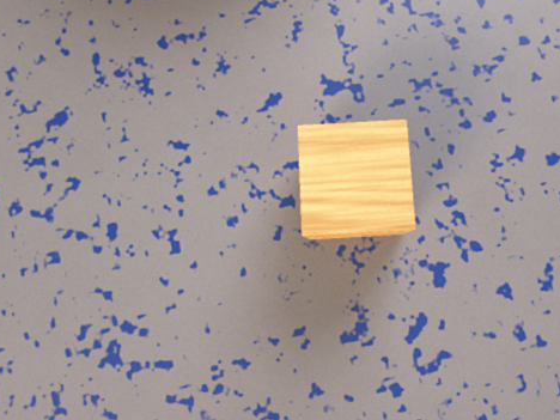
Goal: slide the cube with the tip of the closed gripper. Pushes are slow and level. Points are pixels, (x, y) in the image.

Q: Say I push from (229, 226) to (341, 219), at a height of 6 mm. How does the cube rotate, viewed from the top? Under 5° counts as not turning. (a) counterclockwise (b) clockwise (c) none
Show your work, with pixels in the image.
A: In the image, it goes mostly right.
The center of mass is at (354, 184).
The push's line passes below the center of mass.
Pushing right, below the center of mass, turns it counterclockwise.
Answer: a
